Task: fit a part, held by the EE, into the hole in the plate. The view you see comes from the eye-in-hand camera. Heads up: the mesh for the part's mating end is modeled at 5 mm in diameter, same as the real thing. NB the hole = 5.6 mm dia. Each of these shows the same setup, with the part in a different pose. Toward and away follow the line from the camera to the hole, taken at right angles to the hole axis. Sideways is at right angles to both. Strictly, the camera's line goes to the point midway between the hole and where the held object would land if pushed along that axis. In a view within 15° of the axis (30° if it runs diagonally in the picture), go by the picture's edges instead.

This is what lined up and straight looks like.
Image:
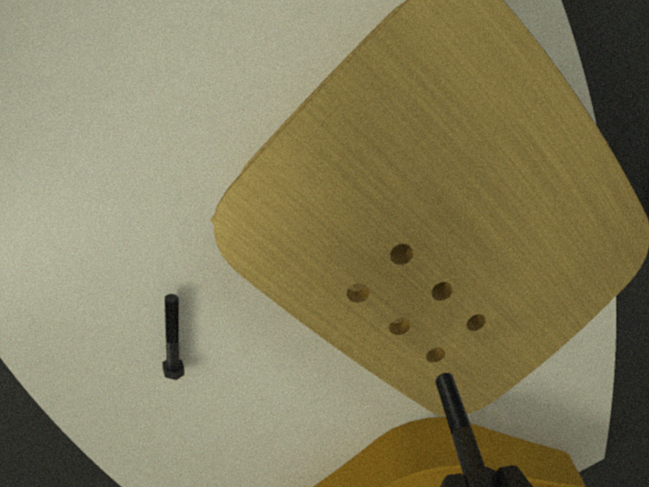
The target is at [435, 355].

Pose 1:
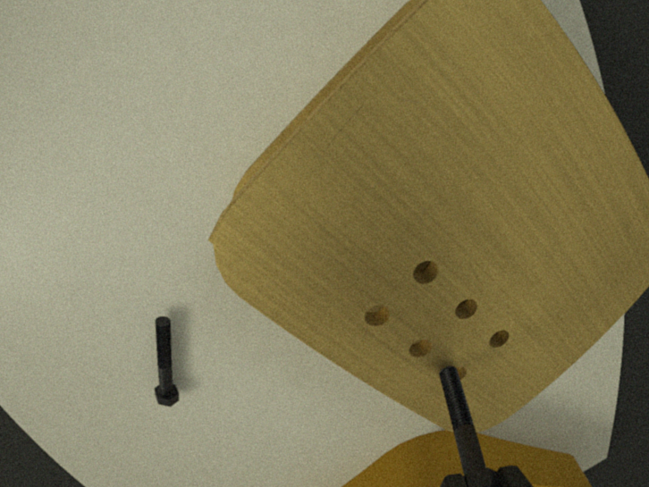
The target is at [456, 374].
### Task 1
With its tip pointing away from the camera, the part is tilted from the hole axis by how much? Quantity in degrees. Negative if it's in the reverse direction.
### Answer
-2
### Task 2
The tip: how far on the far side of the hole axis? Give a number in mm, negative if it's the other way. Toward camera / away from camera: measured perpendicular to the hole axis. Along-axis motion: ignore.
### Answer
-3
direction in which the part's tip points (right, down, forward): [0.04, -0.36, 0.93]

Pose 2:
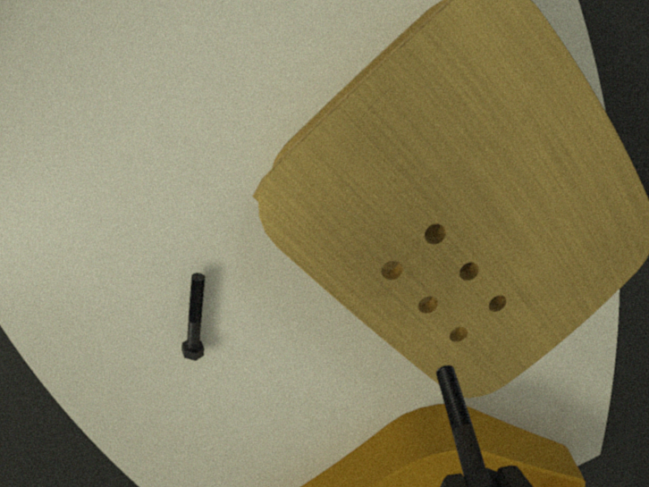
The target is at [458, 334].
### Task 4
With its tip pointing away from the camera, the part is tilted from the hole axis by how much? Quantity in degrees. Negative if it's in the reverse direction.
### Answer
-5
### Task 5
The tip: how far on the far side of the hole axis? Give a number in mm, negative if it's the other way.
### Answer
-5
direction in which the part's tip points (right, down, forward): [0.01, -0.37, 0.93]

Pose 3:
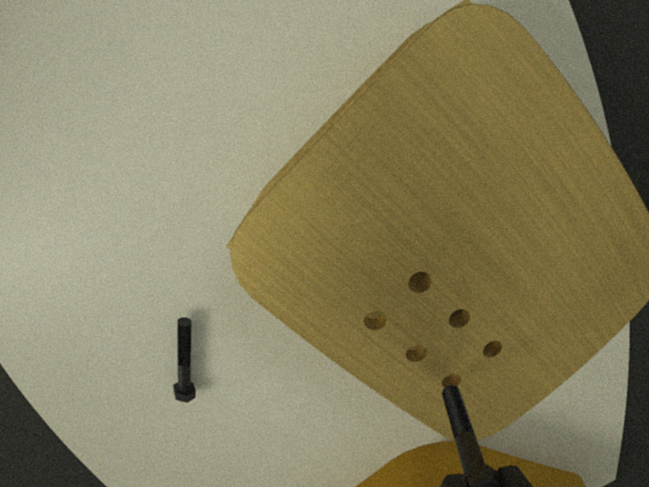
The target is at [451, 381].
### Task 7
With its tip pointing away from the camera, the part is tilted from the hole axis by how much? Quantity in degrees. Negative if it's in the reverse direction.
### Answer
7
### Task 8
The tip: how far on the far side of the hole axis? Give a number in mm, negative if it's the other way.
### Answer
-1
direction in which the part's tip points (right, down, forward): [0.10, -0.14, 0.99]

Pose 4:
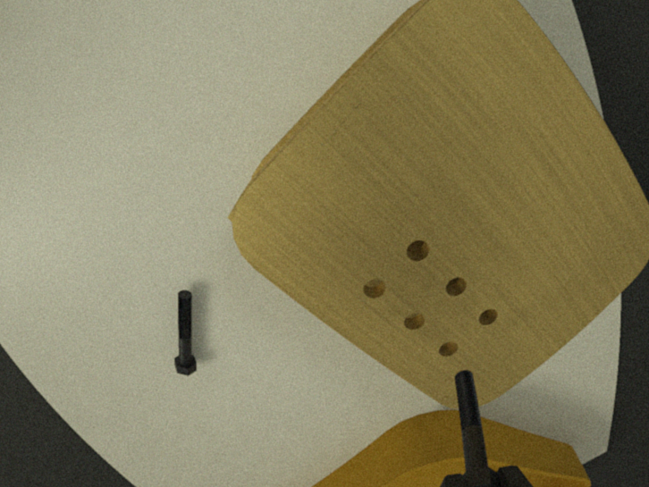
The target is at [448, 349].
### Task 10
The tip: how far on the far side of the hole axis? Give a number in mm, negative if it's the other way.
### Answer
0
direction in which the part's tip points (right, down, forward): [0.17, -0.30, 0.94]

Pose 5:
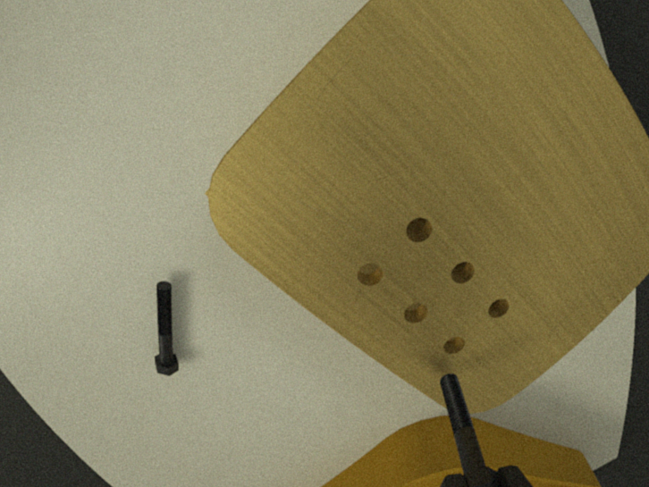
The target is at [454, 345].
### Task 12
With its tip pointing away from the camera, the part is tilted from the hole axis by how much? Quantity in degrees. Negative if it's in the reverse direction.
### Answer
2
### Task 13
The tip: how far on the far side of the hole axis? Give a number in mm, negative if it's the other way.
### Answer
9
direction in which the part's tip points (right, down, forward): [0.06, -0.27, 0.96]

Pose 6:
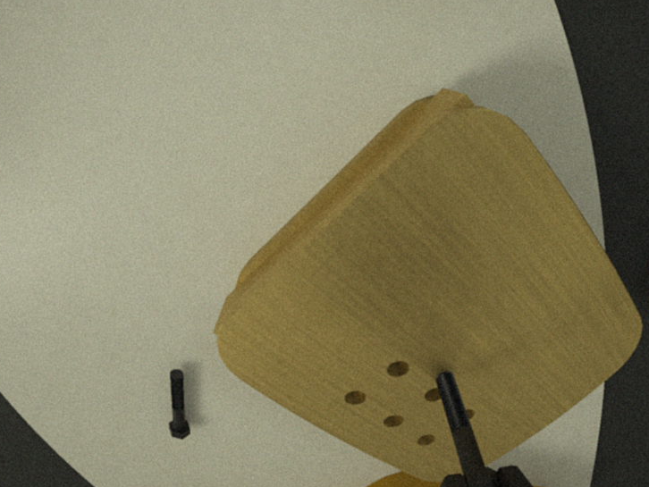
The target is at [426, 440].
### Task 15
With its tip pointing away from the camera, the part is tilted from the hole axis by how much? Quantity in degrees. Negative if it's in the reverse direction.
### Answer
0
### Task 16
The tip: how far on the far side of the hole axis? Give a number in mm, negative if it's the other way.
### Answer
-26
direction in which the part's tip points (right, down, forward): [0.02, -0.30, 0.96]
